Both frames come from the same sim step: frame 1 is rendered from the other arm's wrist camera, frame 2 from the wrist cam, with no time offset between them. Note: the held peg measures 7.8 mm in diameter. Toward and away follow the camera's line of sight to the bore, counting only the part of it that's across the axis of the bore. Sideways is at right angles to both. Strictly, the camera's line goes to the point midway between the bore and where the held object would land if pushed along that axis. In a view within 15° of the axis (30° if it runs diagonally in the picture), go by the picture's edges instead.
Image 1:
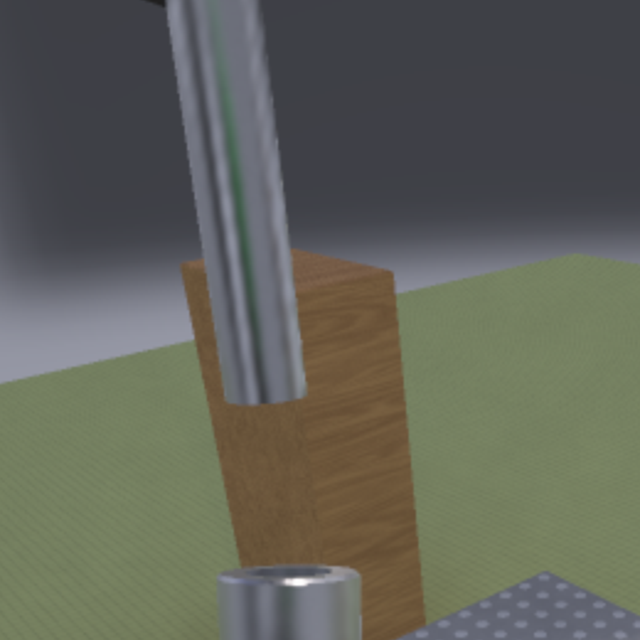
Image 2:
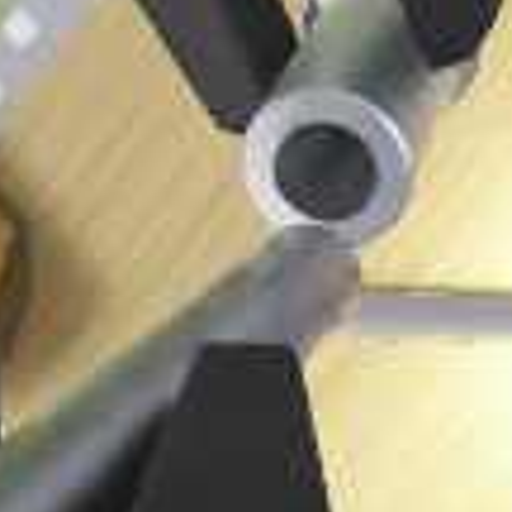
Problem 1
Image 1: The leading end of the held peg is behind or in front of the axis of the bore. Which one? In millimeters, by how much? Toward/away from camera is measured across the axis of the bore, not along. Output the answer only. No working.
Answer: 1.8 mm behind
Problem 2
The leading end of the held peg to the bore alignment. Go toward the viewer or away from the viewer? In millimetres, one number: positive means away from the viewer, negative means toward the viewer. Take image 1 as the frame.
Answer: -1.8
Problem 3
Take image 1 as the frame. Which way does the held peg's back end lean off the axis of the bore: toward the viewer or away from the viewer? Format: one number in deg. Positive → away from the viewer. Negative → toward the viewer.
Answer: -12
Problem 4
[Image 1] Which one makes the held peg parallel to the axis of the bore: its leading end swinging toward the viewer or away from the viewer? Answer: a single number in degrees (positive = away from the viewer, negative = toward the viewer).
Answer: -12
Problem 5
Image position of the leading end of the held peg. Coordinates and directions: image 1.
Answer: [266, 397]
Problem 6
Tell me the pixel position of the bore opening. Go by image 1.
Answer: [288, 571]
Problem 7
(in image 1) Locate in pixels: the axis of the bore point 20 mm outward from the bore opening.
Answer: [281, 360]
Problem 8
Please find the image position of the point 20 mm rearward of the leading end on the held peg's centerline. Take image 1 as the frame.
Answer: [235, 167]
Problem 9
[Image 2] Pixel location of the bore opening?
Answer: [325, 172]
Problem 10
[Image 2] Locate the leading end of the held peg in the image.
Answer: [308, 278]
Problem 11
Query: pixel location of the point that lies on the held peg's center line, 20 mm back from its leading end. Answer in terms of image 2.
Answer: [222, 355]
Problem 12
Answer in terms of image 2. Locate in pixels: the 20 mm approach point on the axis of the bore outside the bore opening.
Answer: [265, 289]
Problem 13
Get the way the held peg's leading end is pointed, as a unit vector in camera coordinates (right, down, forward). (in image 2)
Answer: [0.18, -0.20, 0.96]
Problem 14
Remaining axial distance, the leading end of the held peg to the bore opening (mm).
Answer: 16.7 mm
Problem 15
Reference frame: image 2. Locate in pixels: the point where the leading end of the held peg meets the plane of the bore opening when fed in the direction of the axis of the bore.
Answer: [353, 181]
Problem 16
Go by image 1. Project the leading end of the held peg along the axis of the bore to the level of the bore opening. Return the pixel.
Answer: [273, 570]
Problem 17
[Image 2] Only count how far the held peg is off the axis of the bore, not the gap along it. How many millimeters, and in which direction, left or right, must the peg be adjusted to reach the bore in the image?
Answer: 2.3 mm, left
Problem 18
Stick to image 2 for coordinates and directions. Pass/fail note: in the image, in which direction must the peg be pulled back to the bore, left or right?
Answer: Left
